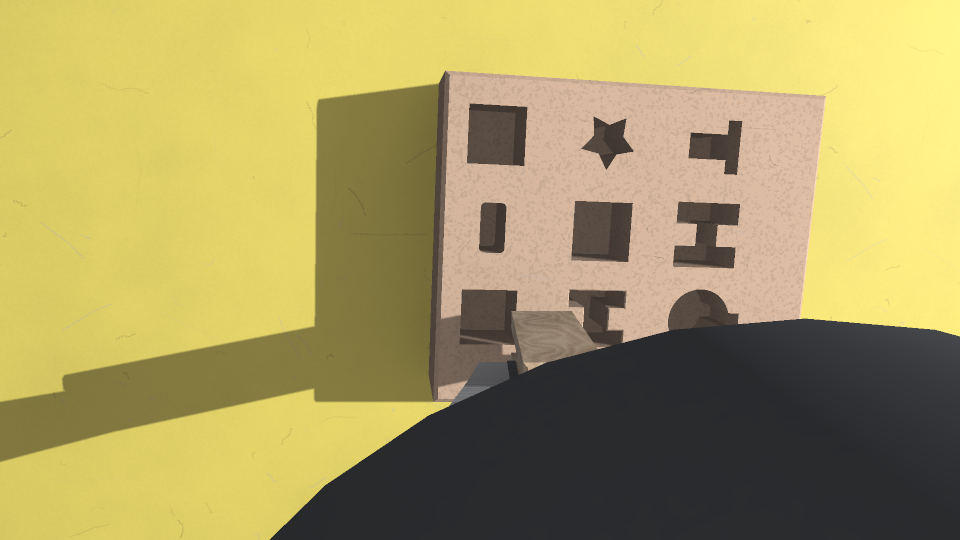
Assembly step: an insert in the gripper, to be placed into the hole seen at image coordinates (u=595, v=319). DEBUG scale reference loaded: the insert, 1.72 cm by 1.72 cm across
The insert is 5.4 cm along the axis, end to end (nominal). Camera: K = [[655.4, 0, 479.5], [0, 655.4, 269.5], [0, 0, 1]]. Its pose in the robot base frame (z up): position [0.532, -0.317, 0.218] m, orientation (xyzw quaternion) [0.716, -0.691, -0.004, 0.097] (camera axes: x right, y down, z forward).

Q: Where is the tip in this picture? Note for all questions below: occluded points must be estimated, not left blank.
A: (540, 339)

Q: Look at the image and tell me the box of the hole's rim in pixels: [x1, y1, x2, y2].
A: [566, 290, 625, 347]

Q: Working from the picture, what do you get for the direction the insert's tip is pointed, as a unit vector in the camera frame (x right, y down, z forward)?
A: [0.00, -0.14, 0.99]

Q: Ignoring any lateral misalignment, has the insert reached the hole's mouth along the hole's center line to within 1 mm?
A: no

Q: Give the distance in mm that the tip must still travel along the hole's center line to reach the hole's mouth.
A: 9 mm

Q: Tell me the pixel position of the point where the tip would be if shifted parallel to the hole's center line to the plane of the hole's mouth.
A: (534, 332)

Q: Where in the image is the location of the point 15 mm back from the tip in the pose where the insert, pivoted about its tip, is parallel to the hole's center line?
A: (553, 353)

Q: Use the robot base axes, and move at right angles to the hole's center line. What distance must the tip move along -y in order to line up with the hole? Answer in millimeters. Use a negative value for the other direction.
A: +19

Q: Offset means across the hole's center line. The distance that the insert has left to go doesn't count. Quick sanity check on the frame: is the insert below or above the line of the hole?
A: Below

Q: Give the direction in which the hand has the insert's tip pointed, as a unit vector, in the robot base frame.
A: [0.00, -0.13, -0.99]

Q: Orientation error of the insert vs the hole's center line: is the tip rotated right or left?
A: right

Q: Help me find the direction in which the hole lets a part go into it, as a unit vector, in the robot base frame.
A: [0.00, 0.00, -1.00]

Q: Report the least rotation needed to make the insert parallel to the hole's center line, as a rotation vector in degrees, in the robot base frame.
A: [7, 0, 0]

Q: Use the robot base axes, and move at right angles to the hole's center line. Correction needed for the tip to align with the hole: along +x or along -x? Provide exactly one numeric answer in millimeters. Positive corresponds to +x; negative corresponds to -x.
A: +4
